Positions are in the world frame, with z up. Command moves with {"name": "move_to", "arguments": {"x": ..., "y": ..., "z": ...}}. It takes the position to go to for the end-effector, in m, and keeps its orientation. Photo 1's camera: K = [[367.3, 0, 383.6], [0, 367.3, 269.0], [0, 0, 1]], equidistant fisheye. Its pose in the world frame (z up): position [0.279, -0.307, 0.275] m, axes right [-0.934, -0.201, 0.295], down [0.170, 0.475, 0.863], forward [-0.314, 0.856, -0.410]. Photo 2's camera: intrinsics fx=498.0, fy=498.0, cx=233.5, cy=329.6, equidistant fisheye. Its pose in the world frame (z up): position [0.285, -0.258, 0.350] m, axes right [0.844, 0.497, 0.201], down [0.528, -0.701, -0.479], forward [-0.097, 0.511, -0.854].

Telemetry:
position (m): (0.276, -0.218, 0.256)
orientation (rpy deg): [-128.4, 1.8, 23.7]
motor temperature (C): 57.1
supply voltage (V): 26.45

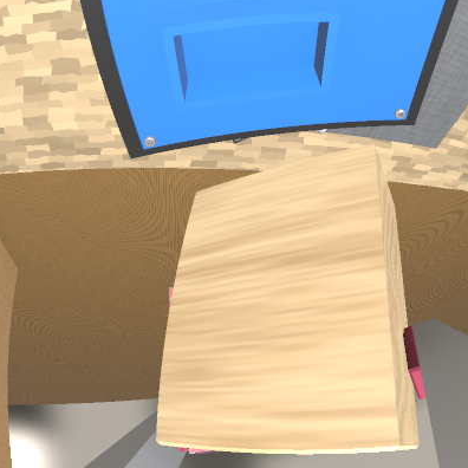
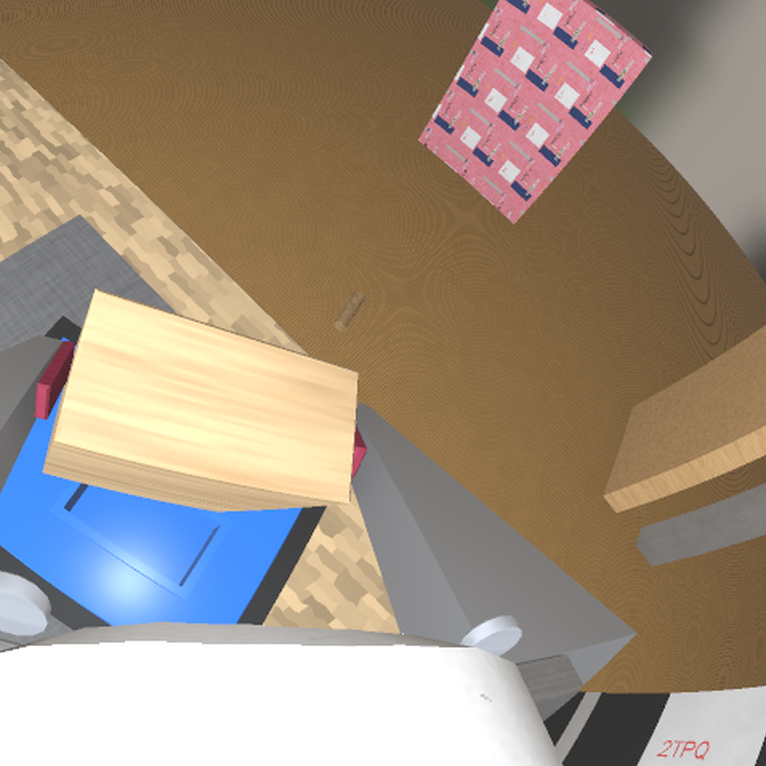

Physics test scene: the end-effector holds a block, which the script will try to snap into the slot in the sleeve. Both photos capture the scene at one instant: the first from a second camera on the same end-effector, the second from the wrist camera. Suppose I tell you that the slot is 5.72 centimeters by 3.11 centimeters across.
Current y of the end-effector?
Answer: -0.218
